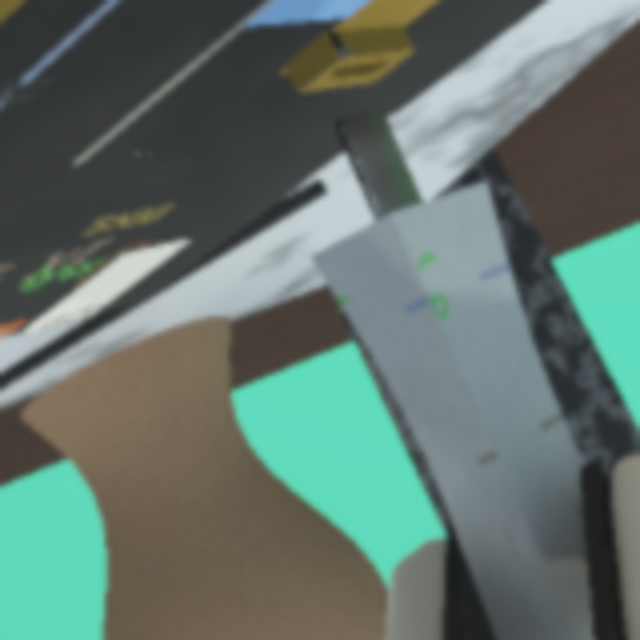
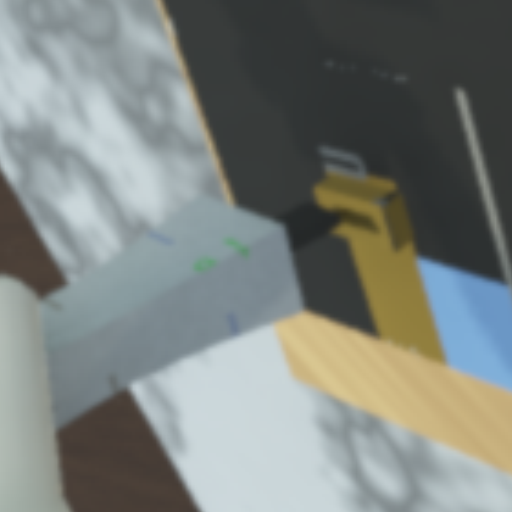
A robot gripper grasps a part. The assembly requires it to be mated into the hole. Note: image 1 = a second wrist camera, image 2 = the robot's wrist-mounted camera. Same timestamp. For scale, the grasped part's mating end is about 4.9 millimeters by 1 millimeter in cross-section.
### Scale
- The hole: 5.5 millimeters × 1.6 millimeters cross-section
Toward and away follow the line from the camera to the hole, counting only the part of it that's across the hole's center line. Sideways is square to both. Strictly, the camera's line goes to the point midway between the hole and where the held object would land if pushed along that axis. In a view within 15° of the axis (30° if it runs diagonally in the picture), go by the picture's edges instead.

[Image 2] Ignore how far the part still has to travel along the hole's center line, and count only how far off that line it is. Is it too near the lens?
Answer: Yes
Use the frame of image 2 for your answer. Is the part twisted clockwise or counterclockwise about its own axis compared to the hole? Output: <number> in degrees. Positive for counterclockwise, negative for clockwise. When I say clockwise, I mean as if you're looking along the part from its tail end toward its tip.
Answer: 0
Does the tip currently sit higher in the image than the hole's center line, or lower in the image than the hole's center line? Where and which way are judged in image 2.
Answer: higher
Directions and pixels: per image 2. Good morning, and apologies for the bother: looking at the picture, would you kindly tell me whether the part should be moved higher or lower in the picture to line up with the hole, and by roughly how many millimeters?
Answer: Lower, by 1.9 mm
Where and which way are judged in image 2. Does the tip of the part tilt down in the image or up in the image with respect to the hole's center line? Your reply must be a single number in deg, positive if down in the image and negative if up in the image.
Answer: 7
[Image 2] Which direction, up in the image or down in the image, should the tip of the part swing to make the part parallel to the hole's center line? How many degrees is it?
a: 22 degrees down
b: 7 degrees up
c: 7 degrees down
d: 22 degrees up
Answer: b
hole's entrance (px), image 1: [357, 70]
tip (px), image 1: [355, 115]
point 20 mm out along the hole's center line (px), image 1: [496, 347]
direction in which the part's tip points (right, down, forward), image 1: [-0.41, -0.89, 0.19]
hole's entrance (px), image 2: [354, 219]
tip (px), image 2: [324, 211]
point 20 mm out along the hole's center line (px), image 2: [166, 359]
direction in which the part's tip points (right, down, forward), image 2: [0.81, -0.42, 0.42]
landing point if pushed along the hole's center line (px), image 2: [344, 196]
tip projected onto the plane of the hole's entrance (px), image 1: [340, 85]
